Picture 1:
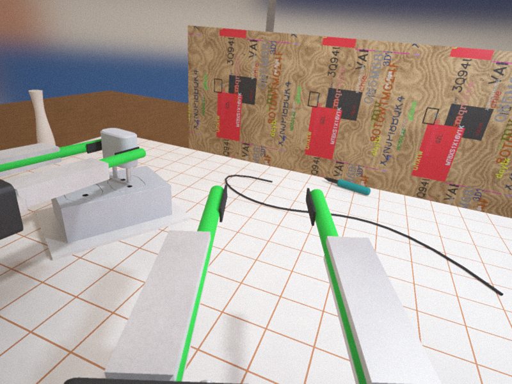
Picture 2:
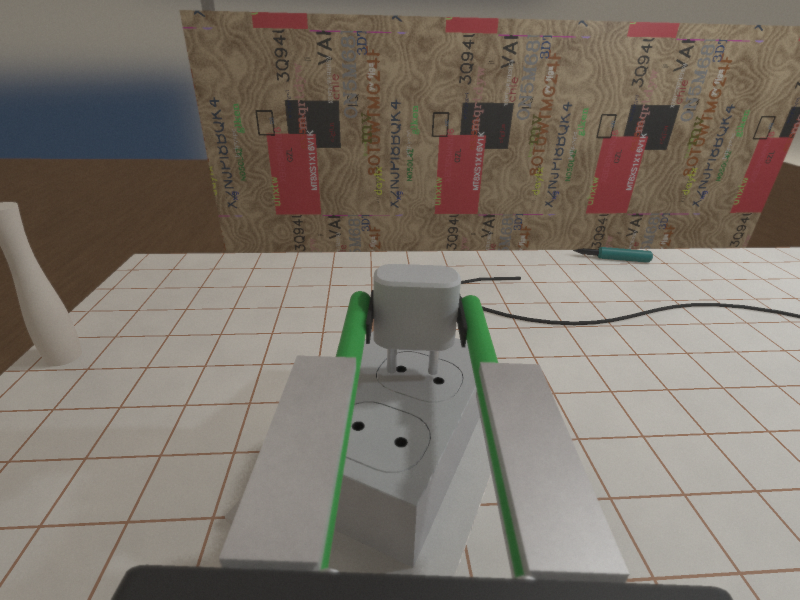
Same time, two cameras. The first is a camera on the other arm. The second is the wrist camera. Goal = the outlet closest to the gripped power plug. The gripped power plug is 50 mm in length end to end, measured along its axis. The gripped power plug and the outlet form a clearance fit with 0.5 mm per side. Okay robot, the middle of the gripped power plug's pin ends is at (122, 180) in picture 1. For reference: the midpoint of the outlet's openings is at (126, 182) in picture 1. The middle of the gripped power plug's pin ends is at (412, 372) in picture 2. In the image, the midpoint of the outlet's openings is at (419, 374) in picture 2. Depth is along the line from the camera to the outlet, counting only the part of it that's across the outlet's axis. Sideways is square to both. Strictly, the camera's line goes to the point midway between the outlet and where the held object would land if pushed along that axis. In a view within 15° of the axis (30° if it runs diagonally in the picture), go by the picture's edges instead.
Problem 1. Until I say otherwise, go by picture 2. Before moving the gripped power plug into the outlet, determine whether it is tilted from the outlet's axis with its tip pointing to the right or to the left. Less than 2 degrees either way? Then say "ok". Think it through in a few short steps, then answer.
Tip at (412, 372)
30 mm back along its center line: (415, 315)
If it were straight, that would be at (414, 316)
The difference has a component of 0.7 px to the right
At about 2.34 px/mm, that's 0.7 / 2.34 = 0.3 mm
Its tail end leans asin(0.3 / 30) = 1° that way, so its tip points to the left
Answer: ok
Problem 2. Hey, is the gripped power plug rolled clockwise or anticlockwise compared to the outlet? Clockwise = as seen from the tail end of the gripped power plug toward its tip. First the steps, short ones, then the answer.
Across its tip, its midline runs from (386, 371) to (437, 373)
Matched to the outlet, that would run from (389, 365) to (435, 379)
So it's rolled about 24° anticlockwise
Answer: Anticlockwise
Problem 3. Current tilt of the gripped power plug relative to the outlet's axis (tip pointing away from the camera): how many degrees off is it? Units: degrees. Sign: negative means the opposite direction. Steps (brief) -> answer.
Tip at (412, 372)
30 mm back along its center line: (415, 315)
If it were straight, that would be at (414, 316)
The difference has a component of 1.1 px further from the camera
At about 1.23 px/mm, that's 1.1 / 1.23 = 0.9 mm
Its tail end leans asin(0.9 / 30) = 2° that way, so its tip points nearer to the camera
Answer: -2
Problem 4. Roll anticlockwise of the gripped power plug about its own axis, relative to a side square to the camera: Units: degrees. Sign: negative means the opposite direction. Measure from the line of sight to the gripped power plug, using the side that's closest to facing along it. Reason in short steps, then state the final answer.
Across its tip, its midline runs from (386, 371) to (437, 373)
Square to the camera, that would run from (386, 370) to (437, 373)
So it's rolled about 2° anticlockwise
Answer: 2
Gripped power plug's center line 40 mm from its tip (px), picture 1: (119, 142)
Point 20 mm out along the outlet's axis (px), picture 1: (124, 164)
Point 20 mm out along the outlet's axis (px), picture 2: (421, 339)
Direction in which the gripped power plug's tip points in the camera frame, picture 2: [-0.03, 0.88, 0.47]
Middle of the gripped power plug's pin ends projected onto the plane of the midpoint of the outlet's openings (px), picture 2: (411, 376)
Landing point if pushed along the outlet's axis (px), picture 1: (122, 182)
